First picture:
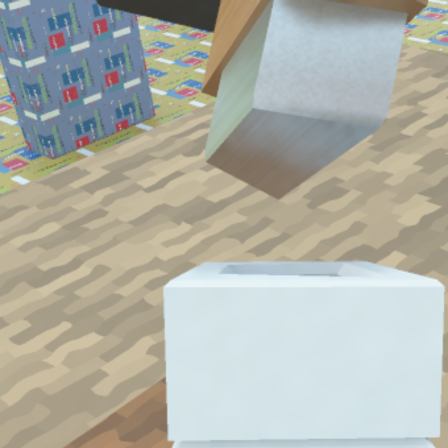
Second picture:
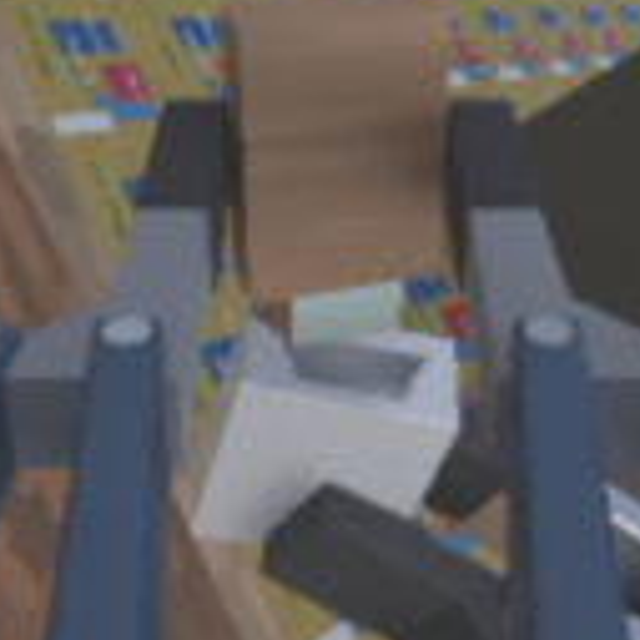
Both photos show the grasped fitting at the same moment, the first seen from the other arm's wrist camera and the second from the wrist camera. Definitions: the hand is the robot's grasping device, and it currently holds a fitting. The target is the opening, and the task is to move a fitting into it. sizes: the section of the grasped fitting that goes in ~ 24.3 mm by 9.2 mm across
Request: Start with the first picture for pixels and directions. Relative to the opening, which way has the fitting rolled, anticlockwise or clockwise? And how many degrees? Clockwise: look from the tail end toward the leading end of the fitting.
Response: Anticlockwise, 16 degrees
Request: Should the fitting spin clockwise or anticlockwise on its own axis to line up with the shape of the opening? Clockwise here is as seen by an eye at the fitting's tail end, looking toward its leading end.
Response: Clockwise
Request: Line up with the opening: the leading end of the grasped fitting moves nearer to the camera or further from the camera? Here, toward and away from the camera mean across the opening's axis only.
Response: Nearer
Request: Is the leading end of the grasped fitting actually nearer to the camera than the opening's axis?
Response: No
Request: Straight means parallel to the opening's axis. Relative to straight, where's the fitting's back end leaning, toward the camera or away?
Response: It's leaning away from the camera.
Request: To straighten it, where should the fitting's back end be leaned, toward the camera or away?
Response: It should be leaned toward the camera.
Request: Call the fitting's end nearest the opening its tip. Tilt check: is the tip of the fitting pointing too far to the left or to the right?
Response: left
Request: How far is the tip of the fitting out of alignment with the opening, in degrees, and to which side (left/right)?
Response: 12 degrees, left
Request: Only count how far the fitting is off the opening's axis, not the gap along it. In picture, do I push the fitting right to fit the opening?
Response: Yes
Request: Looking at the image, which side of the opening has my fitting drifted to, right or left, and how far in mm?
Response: Left, 2 mm
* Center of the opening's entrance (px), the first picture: [293, 268]
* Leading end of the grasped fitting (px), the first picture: [274, 154]
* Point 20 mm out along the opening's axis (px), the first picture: [293, 7]
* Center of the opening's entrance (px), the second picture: [352, 361]
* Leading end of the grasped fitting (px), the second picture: [336, 321]
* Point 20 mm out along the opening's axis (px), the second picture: [388, 273]
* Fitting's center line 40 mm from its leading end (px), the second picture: [336, 73]
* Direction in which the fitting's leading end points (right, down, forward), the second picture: [0.00, 0.88, 0.48]
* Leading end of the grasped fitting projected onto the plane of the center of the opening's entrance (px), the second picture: [320, 362]
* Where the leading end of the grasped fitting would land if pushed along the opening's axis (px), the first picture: [275, 266]
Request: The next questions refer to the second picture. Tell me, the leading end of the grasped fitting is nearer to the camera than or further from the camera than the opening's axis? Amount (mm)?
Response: Nearer, 3 mm
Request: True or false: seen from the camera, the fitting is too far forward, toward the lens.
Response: True
